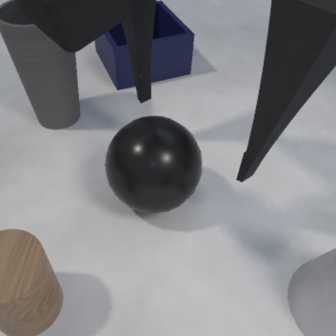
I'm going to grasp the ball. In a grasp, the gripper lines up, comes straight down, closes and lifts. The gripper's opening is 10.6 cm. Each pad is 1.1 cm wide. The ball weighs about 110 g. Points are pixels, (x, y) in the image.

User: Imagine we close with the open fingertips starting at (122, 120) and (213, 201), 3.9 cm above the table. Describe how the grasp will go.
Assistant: It's held firmly, and lifts cleanly.
